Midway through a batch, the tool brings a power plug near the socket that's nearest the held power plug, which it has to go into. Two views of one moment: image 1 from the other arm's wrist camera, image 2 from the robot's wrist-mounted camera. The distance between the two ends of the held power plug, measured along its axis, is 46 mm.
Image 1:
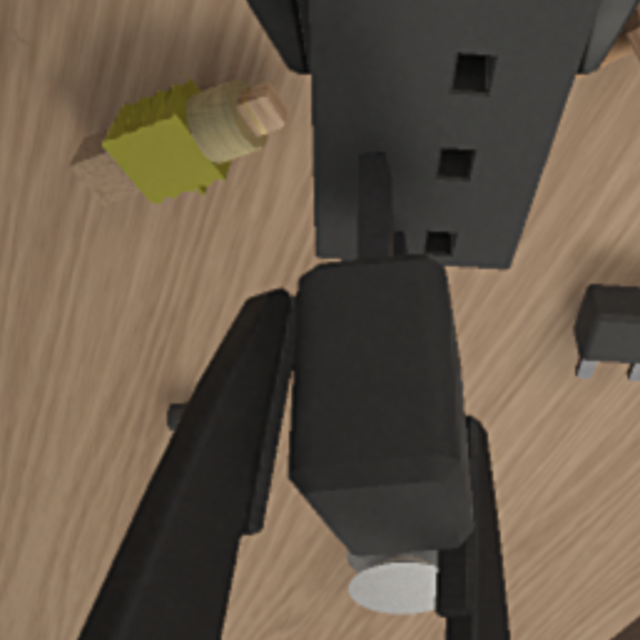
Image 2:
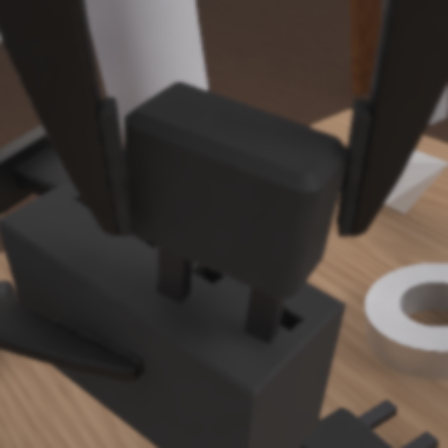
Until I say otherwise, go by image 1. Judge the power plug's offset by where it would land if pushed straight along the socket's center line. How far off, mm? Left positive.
10 mm

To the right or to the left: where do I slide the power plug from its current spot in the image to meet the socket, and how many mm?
To the right, 10 mm

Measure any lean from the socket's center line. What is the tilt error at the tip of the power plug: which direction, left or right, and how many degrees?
Left, 4.1°

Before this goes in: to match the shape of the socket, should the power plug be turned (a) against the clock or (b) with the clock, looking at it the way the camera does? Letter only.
b

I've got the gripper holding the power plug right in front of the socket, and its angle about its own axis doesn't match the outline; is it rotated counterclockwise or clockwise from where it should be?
It's rotated 10.7° counterclockwise from where it should be.

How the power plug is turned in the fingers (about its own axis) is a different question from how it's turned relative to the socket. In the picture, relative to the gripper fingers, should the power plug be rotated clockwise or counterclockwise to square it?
It should be rotated counterclockwise.

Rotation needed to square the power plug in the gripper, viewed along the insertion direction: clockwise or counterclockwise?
Counterclockwise

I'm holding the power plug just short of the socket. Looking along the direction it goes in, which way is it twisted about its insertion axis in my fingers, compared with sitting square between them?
Clockwise

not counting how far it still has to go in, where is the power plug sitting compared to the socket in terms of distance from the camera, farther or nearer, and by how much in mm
nearer, 1 mm

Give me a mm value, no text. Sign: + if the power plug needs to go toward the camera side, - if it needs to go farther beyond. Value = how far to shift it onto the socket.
-1
